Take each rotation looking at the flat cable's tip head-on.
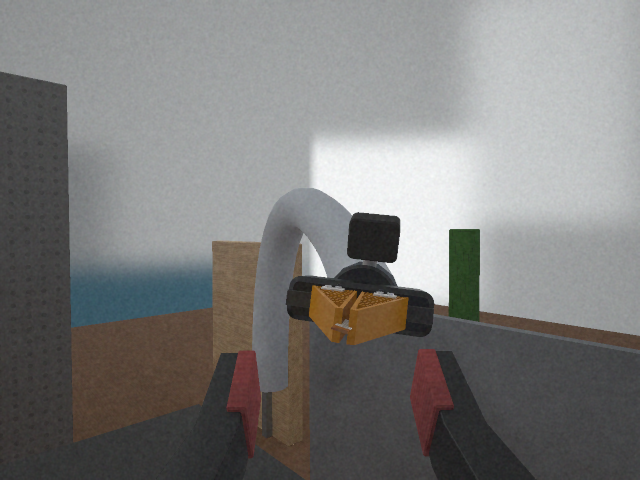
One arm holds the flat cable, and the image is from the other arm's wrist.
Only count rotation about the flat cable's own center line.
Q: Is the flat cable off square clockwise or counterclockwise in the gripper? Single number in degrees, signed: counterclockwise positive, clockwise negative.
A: -9.3
